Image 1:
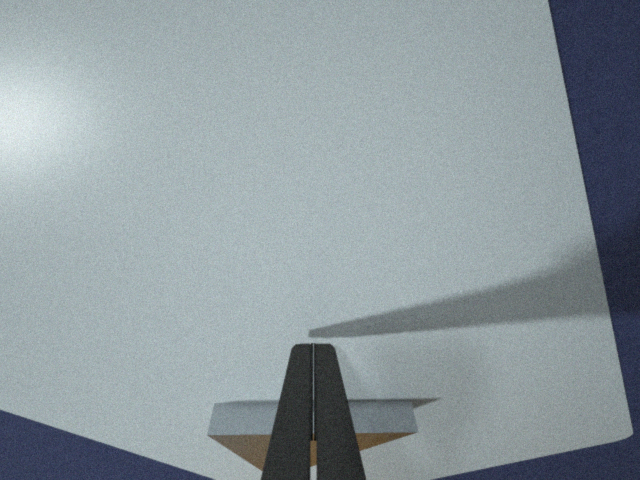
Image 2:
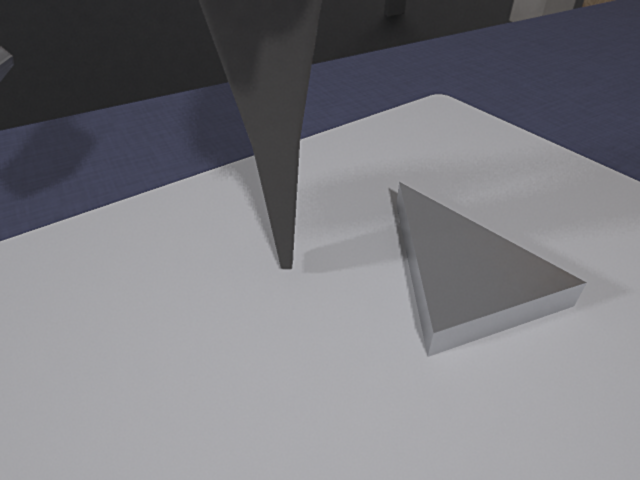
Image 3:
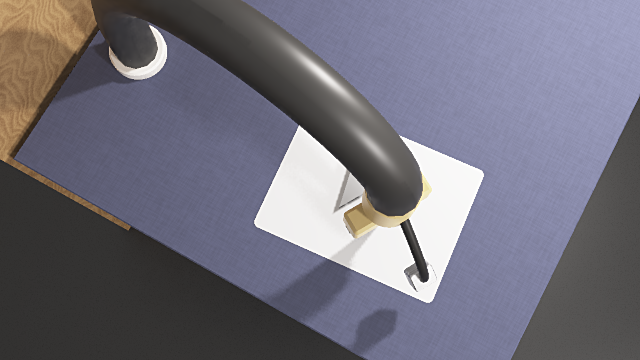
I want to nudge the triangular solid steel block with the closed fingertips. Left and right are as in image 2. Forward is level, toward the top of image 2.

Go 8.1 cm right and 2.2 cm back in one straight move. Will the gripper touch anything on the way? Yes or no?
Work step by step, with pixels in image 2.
Path of the gripper's tip: (287, 259) to (510, 302)
Height above the table: 0.4 cm to 0.4 cm
After 4.8 cm, a finger hits the triangular solid steel block at (419, 267).
Answer: Yes
